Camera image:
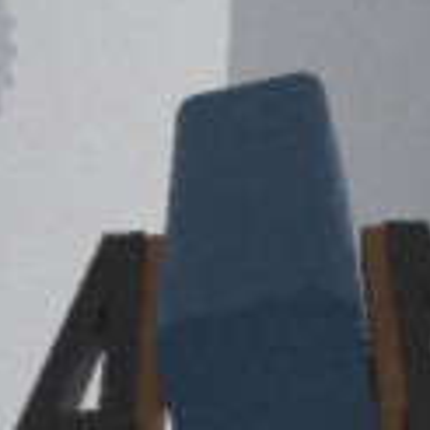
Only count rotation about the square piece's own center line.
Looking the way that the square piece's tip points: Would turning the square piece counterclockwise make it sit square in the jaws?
no
